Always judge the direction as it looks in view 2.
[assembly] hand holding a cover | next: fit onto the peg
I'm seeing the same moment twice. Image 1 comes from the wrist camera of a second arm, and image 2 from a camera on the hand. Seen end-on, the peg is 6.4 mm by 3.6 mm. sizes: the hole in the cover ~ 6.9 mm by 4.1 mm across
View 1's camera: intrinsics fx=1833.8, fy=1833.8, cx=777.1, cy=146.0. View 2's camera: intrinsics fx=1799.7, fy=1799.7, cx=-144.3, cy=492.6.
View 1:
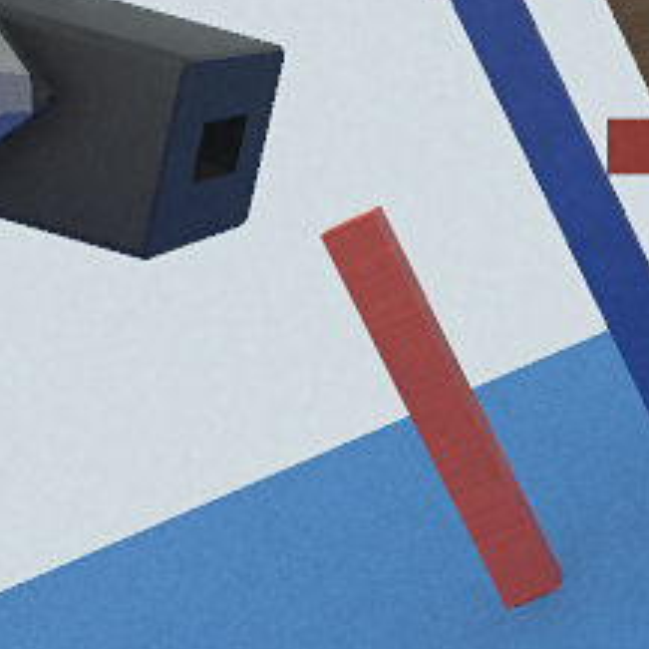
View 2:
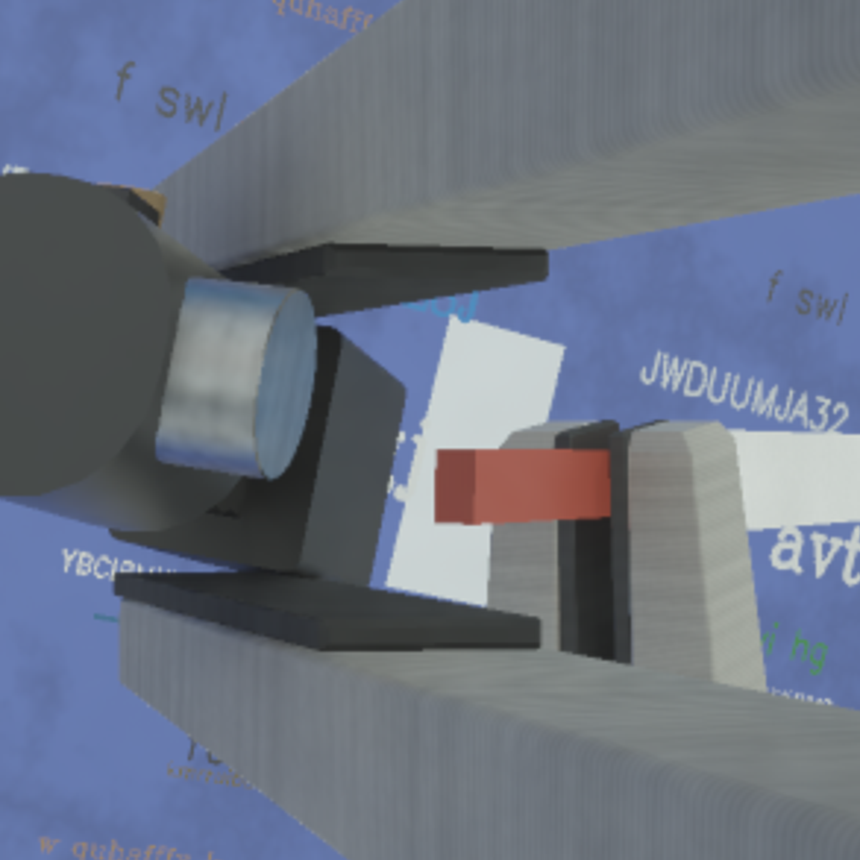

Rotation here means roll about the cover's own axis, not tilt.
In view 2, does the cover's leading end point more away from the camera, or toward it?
away

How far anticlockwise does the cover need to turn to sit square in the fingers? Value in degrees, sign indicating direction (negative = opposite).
8

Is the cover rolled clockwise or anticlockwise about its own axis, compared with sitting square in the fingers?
clockwise
